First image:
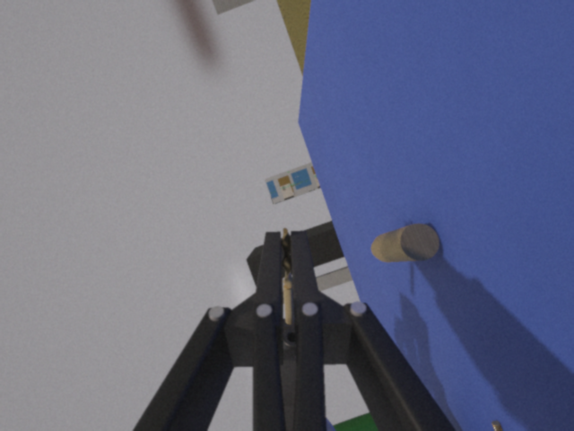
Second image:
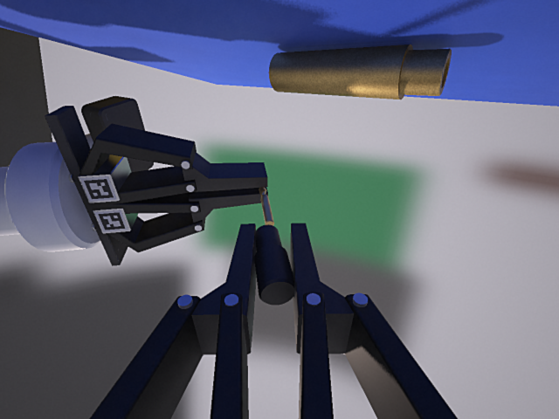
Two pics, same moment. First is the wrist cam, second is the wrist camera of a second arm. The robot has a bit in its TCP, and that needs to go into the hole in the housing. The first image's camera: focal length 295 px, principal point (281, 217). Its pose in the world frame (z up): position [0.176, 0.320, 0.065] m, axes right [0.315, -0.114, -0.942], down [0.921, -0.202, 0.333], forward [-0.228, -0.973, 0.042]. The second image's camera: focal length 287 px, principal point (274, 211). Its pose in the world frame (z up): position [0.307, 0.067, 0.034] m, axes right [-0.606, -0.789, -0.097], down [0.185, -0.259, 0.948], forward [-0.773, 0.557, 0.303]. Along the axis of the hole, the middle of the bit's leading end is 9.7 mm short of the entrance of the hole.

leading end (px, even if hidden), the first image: (289, 321)
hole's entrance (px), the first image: (293, 336)
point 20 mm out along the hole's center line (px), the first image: (291, 313)
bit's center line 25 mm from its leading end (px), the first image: (288, 289)
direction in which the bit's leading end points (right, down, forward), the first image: [0.05, 0.84, 0.55]
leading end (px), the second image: (269, 224)
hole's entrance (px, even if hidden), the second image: (266, 233)
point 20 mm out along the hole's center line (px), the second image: (262, 211)
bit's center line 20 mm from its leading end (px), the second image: (265, 204)
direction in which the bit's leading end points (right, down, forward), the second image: [0.13, 0.55, -0.83]
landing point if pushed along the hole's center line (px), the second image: (272, 235)
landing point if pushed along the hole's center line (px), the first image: (290, 332)
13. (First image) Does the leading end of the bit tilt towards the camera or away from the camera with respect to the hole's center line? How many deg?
0°
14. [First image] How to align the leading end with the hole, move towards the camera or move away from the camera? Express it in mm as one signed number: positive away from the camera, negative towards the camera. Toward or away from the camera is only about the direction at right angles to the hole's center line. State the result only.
-2.8
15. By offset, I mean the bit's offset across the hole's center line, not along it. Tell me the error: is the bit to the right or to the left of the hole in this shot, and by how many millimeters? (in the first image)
To the left, 1.2 millimeters
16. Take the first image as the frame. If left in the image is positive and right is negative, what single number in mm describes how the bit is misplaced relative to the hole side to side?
+1.2 mm
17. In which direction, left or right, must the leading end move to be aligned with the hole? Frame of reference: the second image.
left
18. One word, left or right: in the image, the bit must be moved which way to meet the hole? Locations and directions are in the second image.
left
